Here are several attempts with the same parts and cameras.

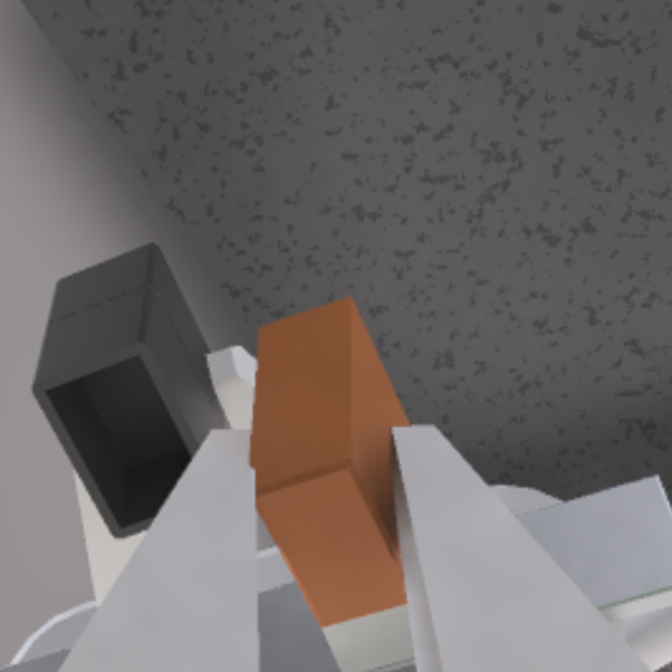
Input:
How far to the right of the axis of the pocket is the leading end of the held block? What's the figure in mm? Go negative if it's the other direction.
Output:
22.7
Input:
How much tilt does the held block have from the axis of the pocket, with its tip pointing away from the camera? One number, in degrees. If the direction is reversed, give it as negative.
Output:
-7
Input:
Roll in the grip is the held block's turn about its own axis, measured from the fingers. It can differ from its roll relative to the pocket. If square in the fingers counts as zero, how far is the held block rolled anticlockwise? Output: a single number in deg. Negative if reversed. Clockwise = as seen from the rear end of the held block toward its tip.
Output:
22
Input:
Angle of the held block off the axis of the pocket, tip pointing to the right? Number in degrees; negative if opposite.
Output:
3
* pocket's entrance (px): (129, 444)

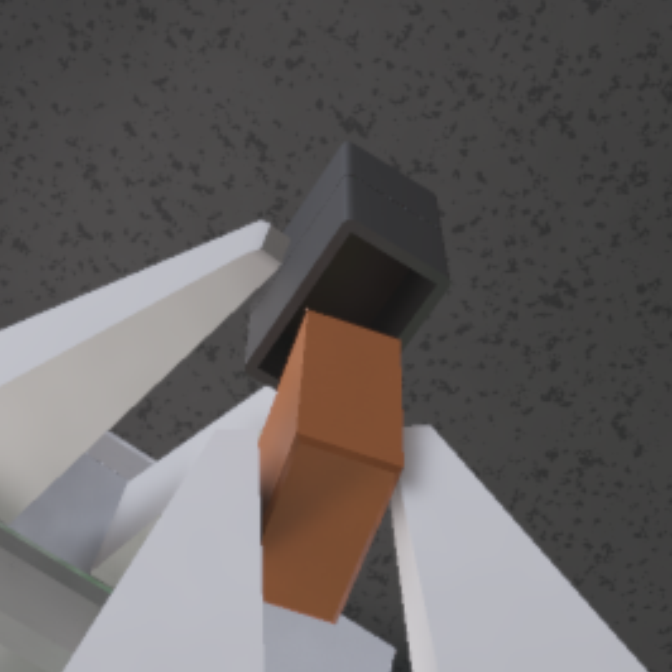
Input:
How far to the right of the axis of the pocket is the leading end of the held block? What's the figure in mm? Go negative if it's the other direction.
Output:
-2.3
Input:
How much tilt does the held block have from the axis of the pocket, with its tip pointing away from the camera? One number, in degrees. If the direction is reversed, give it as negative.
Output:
0
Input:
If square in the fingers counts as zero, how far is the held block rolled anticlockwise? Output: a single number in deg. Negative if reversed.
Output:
-19
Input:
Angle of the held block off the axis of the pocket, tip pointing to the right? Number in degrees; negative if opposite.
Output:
1
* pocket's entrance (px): (345, 326)

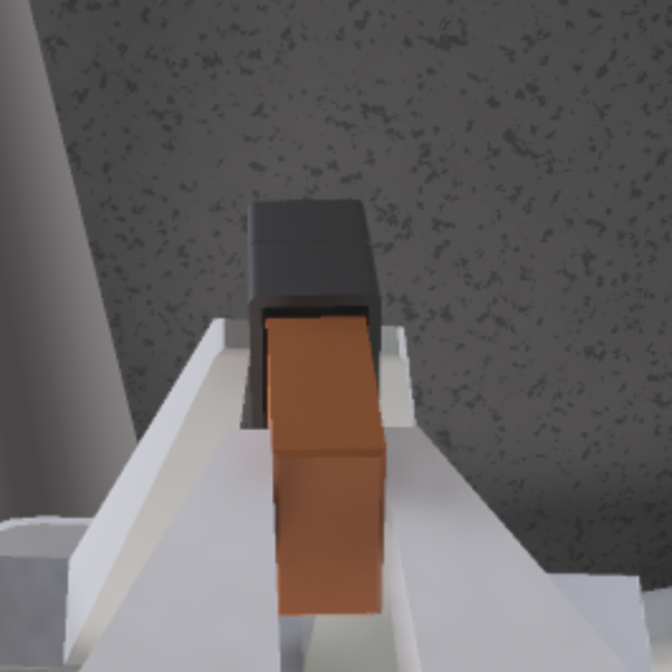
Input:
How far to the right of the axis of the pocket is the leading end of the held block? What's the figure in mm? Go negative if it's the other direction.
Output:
0.0
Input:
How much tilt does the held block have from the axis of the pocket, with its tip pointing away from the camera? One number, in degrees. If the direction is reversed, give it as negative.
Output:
0
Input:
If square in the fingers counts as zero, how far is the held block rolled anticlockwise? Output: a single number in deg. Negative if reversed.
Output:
0
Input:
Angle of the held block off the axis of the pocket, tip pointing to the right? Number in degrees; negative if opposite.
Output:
0
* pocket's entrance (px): (315, 388)
